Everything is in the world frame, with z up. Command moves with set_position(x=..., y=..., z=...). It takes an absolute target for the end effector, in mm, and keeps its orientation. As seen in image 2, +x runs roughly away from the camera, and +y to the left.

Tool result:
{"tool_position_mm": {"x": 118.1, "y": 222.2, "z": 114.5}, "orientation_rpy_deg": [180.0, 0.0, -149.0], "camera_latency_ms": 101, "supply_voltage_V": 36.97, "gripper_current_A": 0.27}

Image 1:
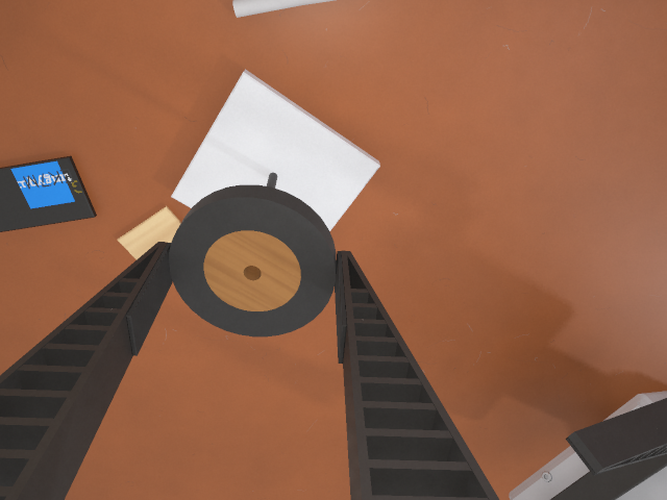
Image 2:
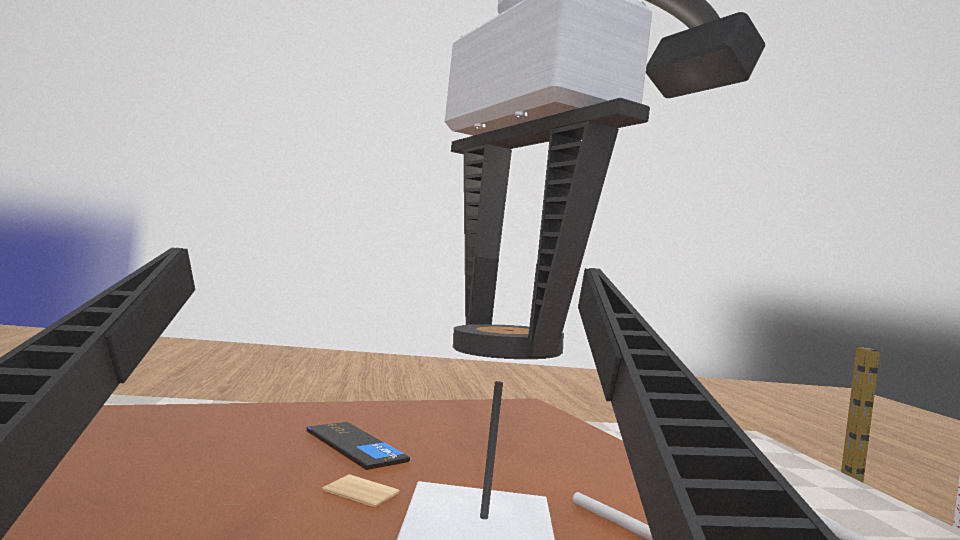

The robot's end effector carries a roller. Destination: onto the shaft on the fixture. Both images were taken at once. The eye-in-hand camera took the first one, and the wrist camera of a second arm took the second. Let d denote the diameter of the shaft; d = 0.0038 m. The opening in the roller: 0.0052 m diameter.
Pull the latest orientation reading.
[180.0, 0.0, -149.0]
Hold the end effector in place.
set_position(x=118.1, y=222.2, z=114.5)
